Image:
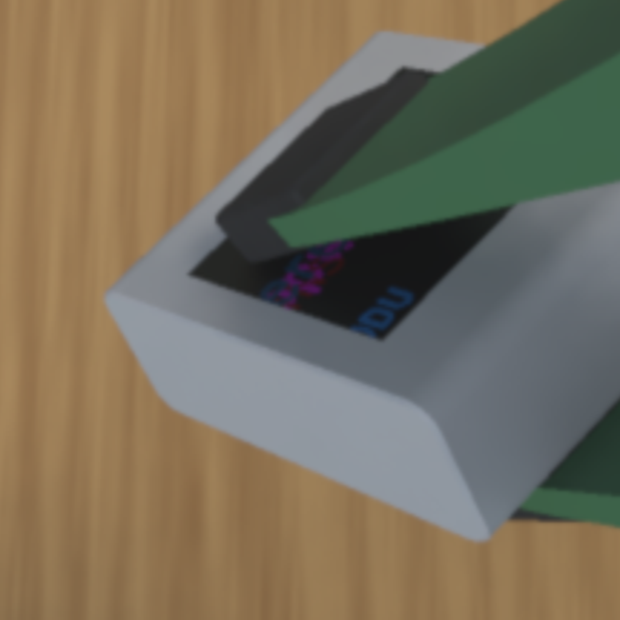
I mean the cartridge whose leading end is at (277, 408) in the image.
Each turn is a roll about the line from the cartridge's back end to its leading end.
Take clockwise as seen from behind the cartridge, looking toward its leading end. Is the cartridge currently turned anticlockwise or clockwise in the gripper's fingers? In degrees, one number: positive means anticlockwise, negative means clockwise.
27
